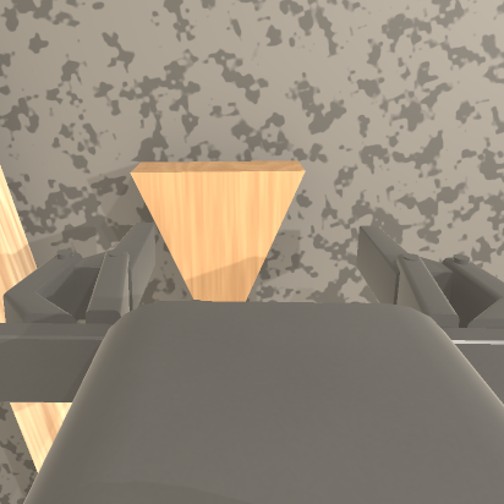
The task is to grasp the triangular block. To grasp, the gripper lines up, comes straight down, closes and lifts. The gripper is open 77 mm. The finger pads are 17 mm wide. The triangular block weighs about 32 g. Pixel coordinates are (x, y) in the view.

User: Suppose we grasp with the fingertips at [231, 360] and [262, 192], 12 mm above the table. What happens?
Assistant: A finger hits the triangular block on the way in.
